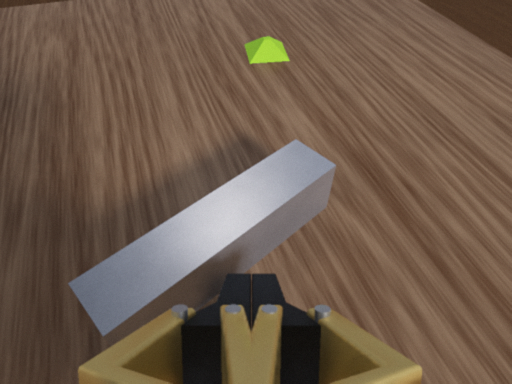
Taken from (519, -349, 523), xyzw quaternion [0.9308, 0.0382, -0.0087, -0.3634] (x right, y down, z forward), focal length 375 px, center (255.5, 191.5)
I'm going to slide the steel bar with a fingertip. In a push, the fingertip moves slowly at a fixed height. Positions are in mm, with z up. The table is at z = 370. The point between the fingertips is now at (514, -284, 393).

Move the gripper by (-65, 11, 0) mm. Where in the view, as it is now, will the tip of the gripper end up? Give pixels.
(92, 263)

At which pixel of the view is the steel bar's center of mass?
(222, 237)

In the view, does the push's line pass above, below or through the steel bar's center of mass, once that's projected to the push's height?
Below it

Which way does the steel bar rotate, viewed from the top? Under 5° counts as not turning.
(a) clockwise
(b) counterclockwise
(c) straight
a

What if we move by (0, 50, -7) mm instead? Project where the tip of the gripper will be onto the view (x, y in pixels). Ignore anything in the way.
(260, 210)

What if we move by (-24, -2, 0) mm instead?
(185, 302)
